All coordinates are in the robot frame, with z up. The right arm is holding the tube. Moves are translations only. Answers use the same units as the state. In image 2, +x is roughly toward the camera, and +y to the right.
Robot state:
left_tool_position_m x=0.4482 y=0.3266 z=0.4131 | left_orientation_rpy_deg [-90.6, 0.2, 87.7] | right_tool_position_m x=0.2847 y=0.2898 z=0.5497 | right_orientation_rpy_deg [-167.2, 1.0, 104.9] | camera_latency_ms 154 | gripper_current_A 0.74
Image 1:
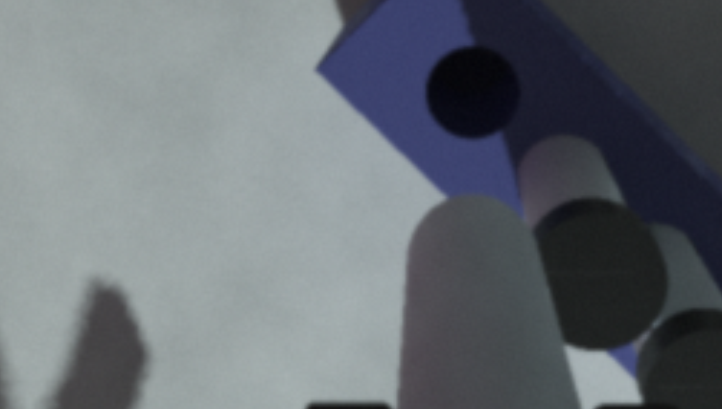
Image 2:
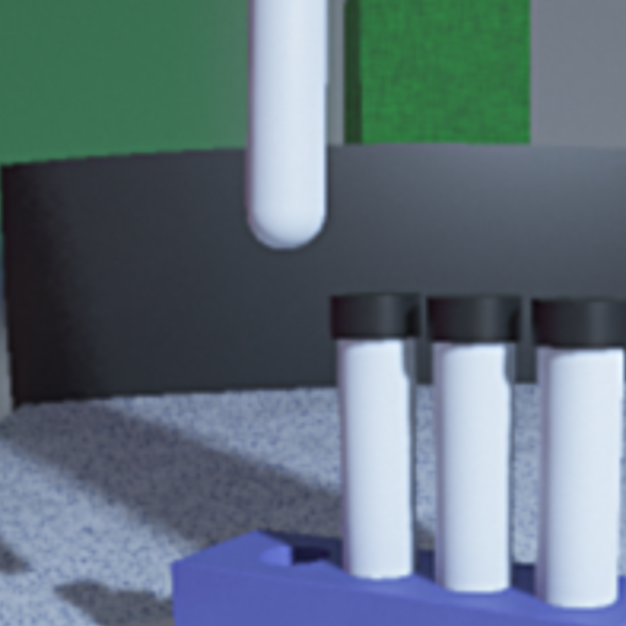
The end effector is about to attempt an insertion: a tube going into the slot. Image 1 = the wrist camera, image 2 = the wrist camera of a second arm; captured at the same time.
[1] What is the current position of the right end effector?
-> x=0.2847 y=0.2898 z=0.5497

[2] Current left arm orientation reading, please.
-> [-90.6, 0.2, 87.7]

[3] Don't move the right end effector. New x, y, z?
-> x=0.2847 y=0.2898 z=0.5497
